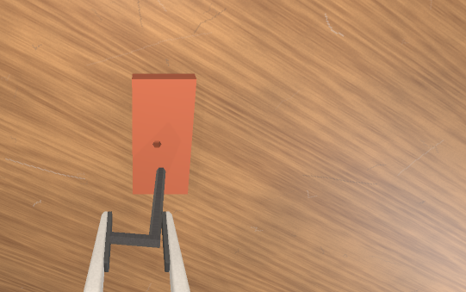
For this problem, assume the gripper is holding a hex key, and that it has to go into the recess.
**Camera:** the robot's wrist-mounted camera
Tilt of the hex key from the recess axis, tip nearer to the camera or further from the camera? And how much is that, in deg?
3 degrees further

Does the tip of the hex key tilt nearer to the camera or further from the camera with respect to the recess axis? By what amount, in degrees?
3 degrees further

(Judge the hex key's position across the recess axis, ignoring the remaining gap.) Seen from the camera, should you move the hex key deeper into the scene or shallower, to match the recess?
Deeper

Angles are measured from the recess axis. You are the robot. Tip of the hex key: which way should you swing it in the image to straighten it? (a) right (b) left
b

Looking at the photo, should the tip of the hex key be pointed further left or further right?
It should be pointed further left.

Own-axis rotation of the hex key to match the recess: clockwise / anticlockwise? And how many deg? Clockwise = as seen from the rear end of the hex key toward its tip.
Hard to tell from this view: probably between 7 degrees clockwise and 27 degrees anticlockwise. I'd look again from closer, or from another side.
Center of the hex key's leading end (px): (161, 170)
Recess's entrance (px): (157, 144)
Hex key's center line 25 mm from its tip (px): (157, 202)
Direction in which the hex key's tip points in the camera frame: [0.11, -0.43, 0.90]
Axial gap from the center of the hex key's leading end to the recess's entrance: 27.3 mm
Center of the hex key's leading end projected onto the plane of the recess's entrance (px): (158, 141)
